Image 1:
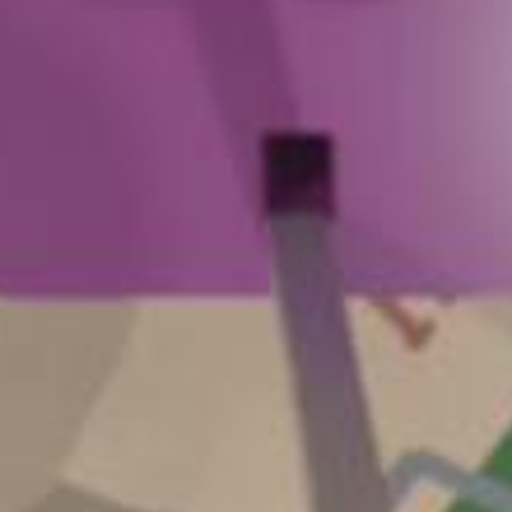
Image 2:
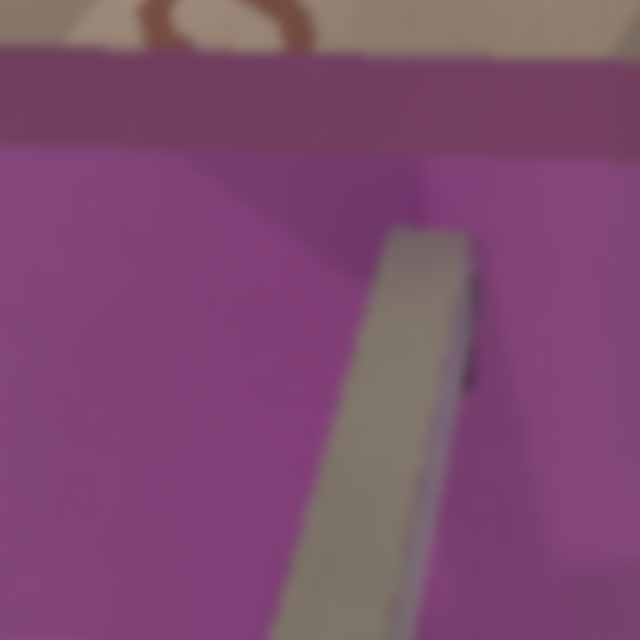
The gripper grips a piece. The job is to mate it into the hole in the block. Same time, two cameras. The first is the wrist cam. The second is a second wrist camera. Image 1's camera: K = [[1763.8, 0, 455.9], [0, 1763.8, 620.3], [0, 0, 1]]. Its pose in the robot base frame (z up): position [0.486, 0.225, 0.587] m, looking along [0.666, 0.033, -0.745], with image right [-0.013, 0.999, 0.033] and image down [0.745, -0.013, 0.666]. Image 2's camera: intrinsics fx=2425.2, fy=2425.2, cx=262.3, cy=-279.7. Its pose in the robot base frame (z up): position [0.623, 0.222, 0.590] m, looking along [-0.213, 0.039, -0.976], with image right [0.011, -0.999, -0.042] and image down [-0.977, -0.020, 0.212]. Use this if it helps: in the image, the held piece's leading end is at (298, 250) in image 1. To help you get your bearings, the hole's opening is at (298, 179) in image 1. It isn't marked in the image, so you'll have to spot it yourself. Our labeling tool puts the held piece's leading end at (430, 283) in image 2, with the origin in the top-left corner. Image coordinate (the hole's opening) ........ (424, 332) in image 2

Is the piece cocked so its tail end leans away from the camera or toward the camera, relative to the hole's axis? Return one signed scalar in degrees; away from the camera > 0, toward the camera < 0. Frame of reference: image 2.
-1
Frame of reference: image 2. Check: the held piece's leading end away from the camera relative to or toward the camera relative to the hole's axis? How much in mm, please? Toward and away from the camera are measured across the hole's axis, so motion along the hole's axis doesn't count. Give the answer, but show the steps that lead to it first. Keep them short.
Image 2: tip at (430, 283), hole at (424, 332)
Image 1: tip at (298, 250), hole at (298, 179)
Let g be the gap along the axis, d the offset away from image 2's camera, and s the offset to the right in image 2
s ≈ 0.5 mm
In image 2 it looks -2.8 mm out along the axis: 0.44 g + 0.9 d = -2.8
In image 1 it looks 5.7 mm out along the axis: 0.47 g - 0.87 d + 0.16 s = 5.7
Solving: g = 3.3 mm, d = -4.7 mm
So: Toward, 4.7 mm
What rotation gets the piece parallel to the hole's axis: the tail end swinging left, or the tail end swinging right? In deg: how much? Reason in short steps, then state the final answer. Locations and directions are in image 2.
Tip at (430, 283)
30 mm back along its center line: (363, 560)
If it were straight, that would be at (446, 565)
The difference has a component of 83.0 px left
At about 21.44 px/mm, that's 83.0 / 21.44 = 3.9 mm
Its tail end leans asin(3.9 / 30) = 7° that way, so its tip points right
So: Right, 7°
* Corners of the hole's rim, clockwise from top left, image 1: (259, 133), (332, 133), (335, 222), (265, 222)
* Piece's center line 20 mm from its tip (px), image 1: (323, 386)
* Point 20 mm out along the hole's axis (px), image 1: (289, 309)
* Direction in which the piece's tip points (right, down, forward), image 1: [-0.16, -0.66, 0.74]
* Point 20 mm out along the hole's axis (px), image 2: (432, 507)
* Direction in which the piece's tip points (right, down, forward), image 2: [0.17, -0.21, 0.96]
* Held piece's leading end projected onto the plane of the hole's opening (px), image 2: (428, 258)
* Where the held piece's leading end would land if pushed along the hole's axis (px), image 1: (299, 230)
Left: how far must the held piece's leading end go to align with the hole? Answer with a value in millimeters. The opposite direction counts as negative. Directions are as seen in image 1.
0.4
